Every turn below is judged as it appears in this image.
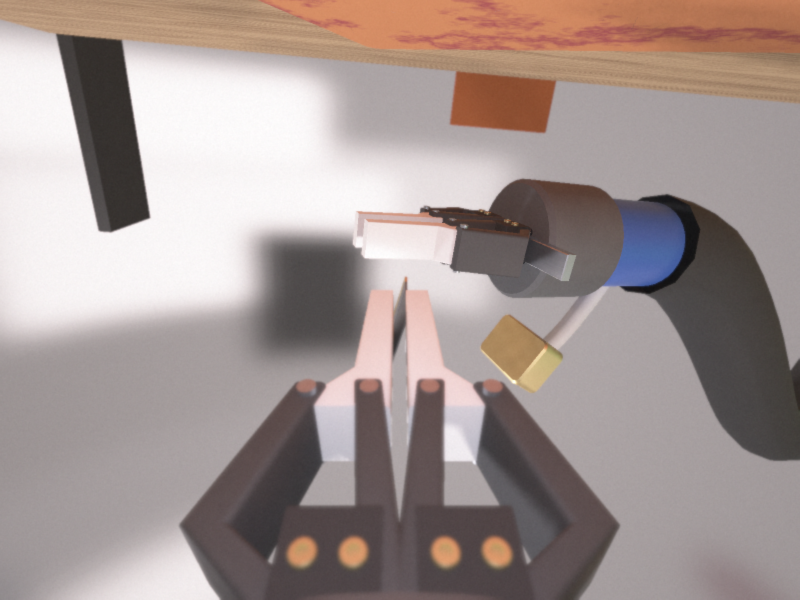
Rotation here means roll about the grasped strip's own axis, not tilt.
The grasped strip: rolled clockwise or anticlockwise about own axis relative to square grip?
clockwise
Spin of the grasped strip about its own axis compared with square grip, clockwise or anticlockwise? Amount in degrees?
15° clockwise
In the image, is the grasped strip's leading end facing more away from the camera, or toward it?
away
